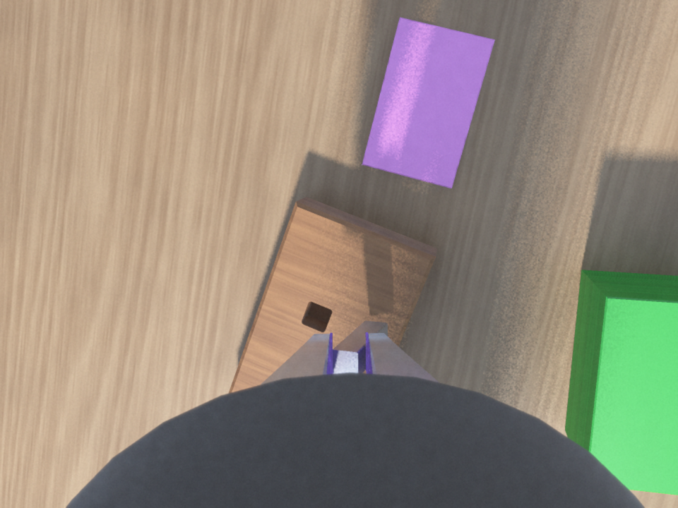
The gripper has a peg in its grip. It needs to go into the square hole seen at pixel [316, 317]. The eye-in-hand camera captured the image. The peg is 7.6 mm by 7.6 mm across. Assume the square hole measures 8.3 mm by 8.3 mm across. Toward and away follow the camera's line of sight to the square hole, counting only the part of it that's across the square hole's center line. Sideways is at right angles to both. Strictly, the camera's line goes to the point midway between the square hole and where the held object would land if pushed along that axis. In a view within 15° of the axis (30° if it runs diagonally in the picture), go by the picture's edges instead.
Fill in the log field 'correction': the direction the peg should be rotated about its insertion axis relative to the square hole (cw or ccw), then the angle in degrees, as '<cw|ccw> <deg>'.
cw 21
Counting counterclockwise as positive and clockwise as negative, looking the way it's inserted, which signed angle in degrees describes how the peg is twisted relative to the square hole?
21°
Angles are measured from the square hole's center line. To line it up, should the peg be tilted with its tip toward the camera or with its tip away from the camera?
Tilt it 6° with its tip away from the camera.
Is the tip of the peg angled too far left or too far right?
Too far right
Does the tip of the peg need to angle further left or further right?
Further left
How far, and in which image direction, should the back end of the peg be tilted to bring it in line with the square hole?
9° to the right
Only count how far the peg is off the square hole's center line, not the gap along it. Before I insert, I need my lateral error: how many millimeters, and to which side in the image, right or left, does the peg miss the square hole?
18.6 mm, right
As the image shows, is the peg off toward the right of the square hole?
Yes
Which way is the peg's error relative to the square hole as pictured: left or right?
Right
